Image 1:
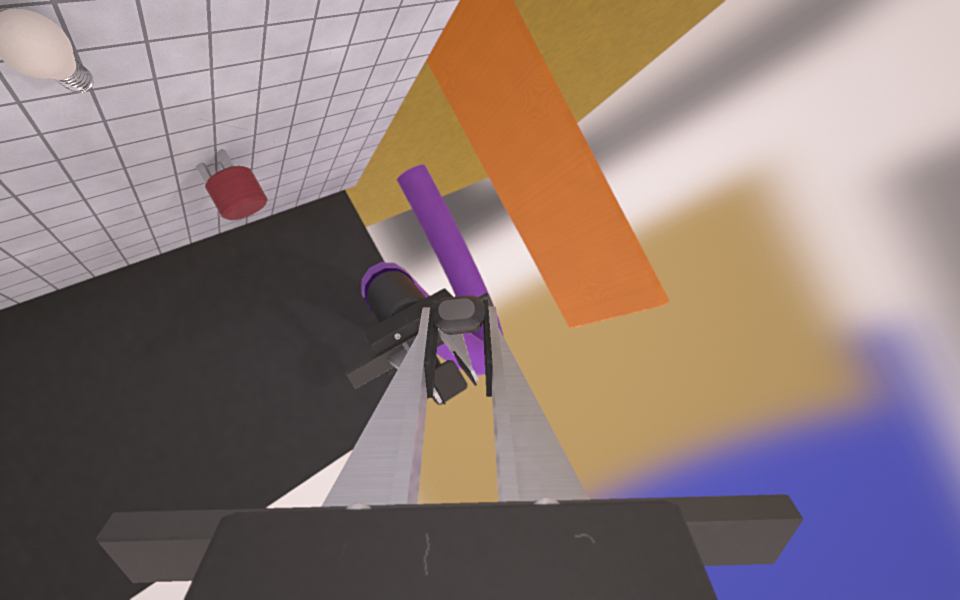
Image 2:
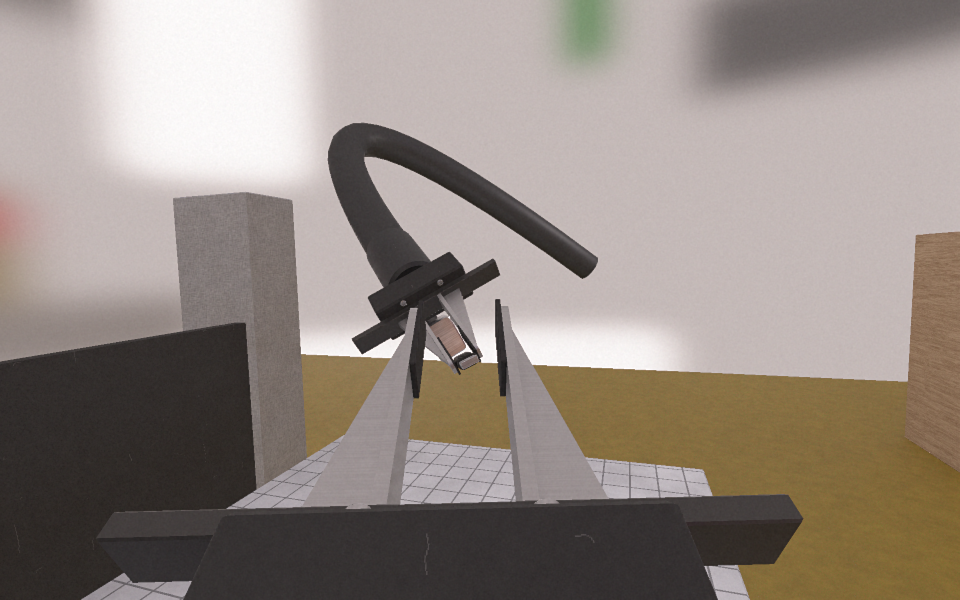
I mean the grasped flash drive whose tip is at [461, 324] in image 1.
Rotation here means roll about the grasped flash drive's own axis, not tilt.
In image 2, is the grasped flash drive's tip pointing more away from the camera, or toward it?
toward

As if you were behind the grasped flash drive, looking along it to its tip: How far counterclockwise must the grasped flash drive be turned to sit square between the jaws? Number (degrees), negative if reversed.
-4
